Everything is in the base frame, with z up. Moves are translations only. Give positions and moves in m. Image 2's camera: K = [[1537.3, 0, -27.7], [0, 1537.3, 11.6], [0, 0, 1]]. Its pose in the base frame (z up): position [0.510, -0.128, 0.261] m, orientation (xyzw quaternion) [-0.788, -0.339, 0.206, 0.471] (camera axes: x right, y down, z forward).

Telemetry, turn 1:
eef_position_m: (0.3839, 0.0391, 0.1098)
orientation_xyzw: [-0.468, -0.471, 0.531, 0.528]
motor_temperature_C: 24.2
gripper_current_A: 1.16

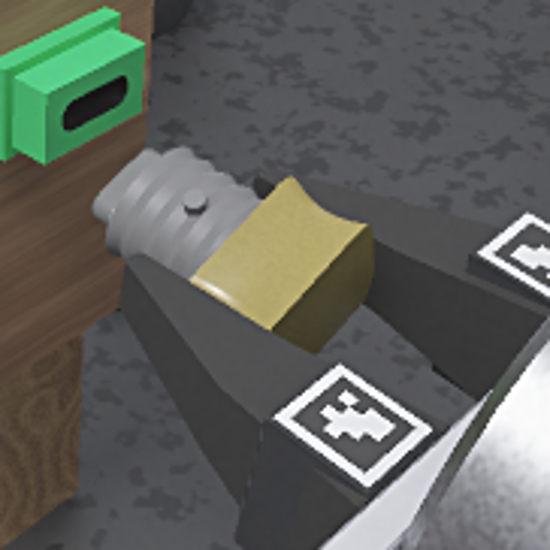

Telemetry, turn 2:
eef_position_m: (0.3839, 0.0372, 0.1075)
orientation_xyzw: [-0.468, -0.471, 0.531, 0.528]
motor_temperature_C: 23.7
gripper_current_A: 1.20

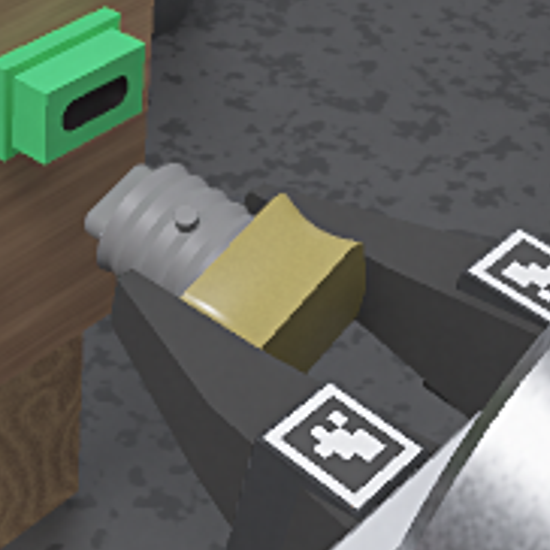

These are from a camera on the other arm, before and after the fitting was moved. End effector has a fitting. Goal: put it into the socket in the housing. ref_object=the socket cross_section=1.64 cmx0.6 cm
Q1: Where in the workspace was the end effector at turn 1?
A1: (0.3839, 0.0391, 0.1098)
